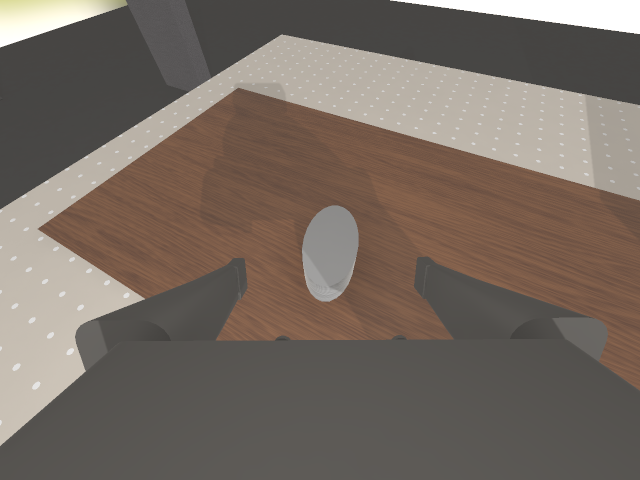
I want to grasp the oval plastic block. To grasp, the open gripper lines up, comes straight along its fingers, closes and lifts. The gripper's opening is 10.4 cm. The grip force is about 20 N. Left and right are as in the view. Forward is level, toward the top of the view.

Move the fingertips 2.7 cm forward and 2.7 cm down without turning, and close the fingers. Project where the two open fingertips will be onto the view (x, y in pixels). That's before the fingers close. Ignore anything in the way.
(260, 256) and (396, 255)

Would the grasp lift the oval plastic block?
Yes
